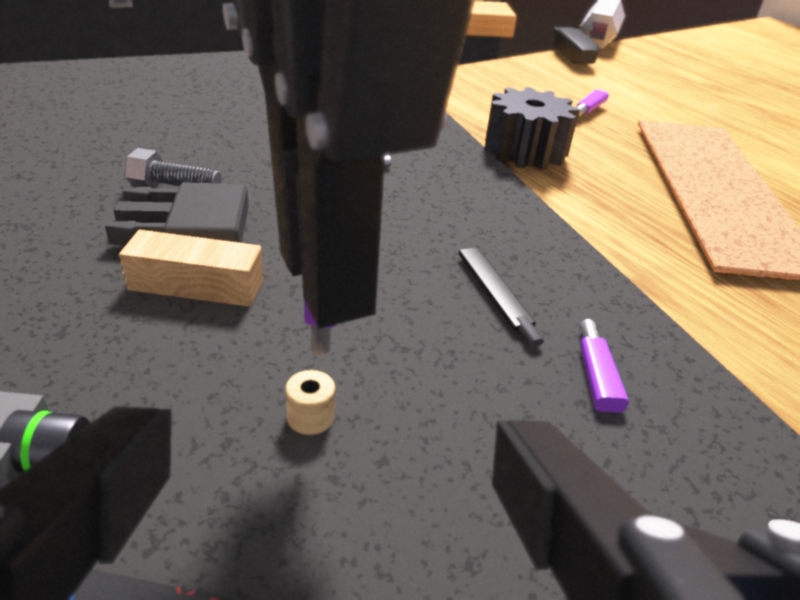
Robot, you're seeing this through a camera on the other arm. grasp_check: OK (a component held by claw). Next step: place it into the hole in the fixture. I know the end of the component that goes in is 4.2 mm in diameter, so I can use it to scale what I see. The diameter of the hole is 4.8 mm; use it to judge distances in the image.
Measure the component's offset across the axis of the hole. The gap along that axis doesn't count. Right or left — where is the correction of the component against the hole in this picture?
Left
